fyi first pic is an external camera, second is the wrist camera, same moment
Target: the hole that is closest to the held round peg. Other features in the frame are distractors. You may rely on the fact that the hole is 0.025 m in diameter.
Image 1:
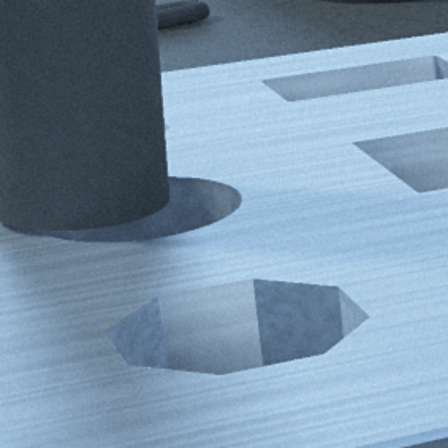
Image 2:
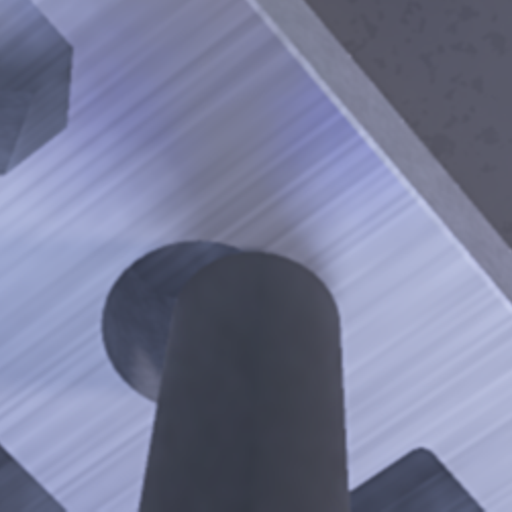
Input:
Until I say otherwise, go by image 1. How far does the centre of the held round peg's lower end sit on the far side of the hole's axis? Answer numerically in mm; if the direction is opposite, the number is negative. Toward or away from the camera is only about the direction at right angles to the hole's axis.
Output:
+3
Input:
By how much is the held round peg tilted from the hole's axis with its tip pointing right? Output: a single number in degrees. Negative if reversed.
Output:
-3
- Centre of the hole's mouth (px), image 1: (137, 208)
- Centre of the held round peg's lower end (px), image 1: (78, 201)
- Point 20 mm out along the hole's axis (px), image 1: (114, 44)
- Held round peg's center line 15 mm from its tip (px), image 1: (67, 79)
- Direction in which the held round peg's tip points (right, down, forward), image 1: [-0.03, 0.92, 0.40]
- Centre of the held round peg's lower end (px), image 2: (256, 327)
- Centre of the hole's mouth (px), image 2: (198, 328)
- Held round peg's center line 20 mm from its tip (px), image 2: (250, 419)
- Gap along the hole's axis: 1 mm
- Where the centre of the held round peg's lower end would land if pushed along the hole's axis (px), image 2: (255, 324)
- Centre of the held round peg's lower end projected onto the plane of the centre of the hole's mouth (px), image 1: (78, 207)
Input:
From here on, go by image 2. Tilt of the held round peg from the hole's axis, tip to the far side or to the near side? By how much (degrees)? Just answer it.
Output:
1 degree to the near side
